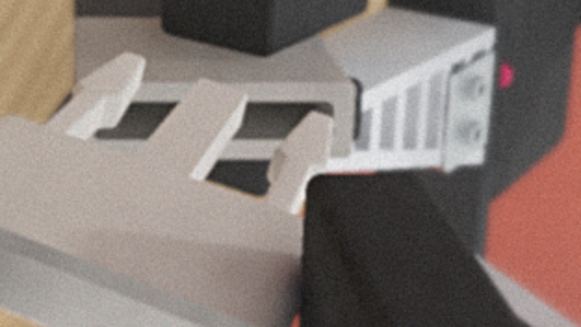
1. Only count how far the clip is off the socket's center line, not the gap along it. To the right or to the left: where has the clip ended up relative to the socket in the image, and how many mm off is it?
To the right, 1.8 mm
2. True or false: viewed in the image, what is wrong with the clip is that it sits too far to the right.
True
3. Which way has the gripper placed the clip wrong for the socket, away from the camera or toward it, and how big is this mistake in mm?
Toward the camera, 4.1 mm.
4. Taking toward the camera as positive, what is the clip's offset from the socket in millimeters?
4.1 mm
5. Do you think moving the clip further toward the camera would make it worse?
Yes
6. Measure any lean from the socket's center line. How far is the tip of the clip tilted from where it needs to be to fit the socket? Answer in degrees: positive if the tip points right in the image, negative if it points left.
+20°
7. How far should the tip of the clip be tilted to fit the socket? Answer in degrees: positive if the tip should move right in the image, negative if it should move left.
-20°
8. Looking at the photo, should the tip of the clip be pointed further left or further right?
It should be pointed further left.
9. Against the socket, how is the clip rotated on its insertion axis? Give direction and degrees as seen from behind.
Clockwise 11°
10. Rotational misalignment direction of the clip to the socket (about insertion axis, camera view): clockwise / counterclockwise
clockwise
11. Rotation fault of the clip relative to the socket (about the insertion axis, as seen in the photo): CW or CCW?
CW
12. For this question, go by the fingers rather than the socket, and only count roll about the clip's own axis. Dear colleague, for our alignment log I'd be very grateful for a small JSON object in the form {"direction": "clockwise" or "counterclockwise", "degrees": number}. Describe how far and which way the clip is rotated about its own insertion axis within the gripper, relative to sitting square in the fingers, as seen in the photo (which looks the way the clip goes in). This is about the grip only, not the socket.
{"direction": "clockwise", "degrees": 11}
